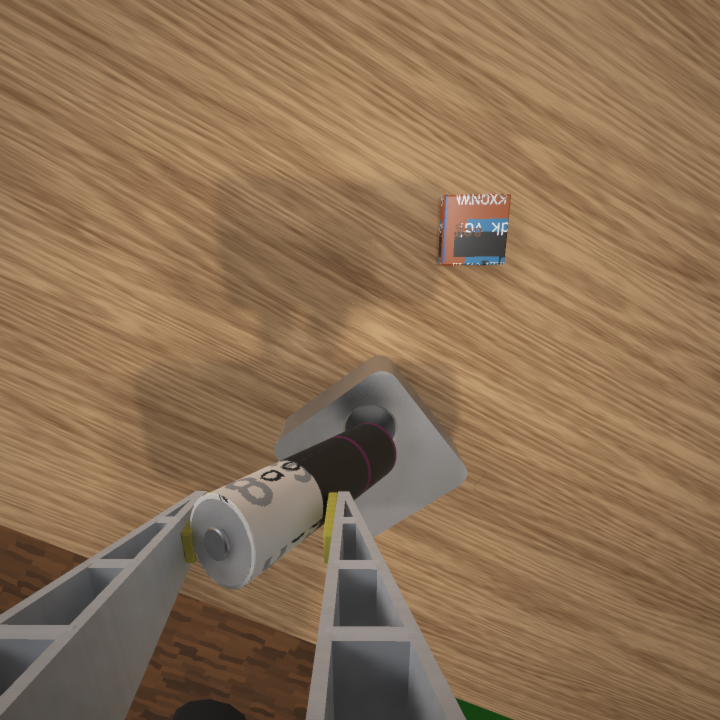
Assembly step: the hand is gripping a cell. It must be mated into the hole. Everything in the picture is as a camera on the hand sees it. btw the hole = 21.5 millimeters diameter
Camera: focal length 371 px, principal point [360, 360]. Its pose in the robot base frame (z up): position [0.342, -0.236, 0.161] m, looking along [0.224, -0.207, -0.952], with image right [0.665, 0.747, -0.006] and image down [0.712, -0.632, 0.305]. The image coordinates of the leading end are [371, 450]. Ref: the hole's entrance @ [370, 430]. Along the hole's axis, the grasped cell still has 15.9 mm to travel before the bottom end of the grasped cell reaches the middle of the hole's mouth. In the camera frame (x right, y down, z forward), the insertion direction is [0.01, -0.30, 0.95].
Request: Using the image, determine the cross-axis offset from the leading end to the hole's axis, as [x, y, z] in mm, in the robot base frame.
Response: [0.0, -0.2, 0.0]

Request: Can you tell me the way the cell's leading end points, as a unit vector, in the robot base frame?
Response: [0.47, 0.24, -0.85]

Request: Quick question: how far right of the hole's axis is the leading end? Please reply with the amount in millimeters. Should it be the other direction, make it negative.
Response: 0.2

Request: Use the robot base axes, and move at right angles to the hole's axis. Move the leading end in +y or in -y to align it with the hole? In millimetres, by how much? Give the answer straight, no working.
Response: 0.2 mm -y

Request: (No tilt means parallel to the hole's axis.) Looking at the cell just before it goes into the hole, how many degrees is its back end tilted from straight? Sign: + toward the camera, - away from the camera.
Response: +14°

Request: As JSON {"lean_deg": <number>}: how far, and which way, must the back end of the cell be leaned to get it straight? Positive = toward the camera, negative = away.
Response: {"lean_deg": -14}

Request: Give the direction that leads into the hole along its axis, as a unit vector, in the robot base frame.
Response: [0.00, 0.00, -1.00]

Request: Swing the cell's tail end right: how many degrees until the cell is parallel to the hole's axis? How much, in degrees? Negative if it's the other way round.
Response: 29

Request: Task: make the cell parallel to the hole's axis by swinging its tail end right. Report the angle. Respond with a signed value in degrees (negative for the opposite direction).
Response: 29
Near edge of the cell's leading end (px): [373, 423]
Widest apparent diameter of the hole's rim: 51 px
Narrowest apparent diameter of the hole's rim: 45 px
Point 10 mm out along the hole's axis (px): [370, 442]
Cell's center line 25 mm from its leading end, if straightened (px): [373, 492]
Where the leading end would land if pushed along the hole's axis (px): [370, 429]
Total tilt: 32°
